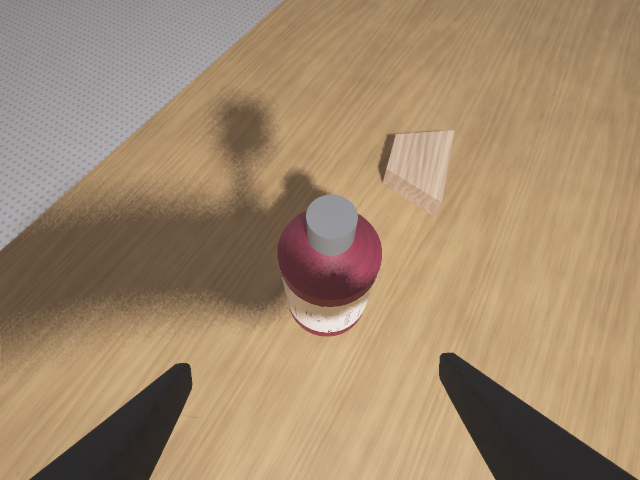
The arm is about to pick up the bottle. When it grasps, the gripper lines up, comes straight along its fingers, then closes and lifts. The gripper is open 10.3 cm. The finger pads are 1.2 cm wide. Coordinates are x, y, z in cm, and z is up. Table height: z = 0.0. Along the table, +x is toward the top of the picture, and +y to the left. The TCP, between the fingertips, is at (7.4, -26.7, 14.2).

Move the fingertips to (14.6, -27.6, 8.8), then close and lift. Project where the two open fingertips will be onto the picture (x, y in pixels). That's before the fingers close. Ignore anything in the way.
(251, 268) and (410, 262)

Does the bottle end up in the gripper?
Yes.

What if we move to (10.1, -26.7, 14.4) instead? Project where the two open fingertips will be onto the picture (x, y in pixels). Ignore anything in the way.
(200, 311) and (431, 302)

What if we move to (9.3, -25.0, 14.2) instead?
(159, 330) and (394, 321)
